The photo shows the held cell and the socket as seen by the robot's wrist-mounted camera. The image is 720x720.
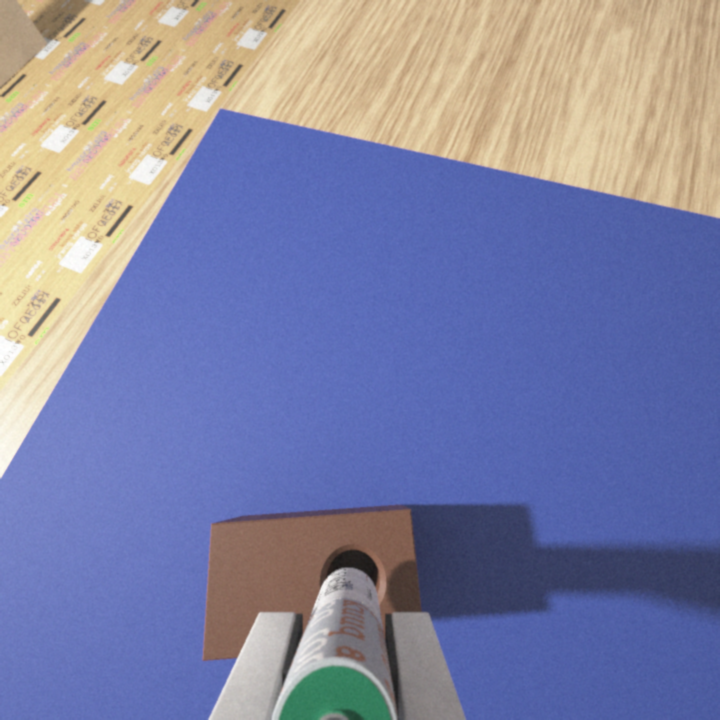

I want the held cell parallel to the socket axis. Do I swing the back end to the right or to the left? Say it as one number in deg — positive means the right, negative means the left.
0
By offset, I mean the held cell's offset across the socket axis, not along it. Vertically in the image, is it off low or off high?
Low
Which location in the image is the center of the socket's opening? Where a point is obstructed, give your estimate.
(352, 581)
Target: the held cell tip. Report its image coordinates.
(348, 601)
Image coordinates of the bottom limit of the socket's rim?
(352, 613)
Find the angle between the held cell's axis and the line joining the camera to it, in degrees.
14°
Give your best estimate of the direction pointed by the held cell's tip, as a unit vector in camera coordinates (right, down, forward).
[0.00, 0.33, 0.94]
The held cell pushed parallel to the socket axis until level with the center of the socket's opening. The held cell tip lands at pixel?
(349, 589)
